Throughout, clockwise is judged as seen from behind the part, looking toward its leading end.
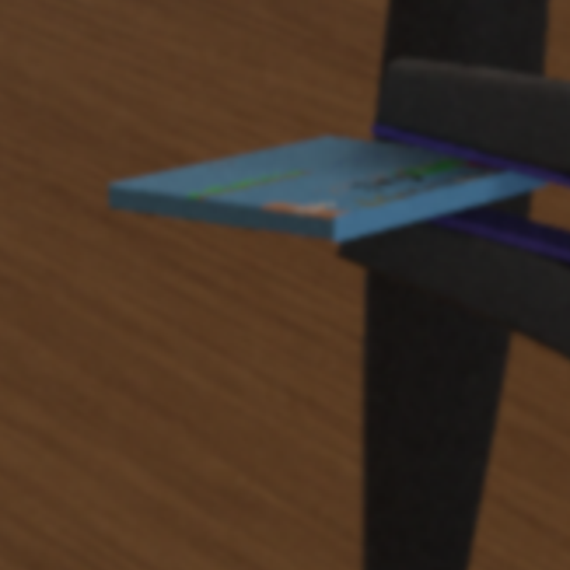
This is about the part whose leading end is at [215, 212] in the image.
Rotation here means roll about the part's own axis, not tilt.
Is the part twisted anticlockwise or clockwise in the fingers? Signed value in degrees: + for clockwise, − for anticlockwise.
10
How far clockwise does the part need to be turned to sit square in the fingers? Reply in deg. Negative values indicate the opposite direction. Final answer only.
-10
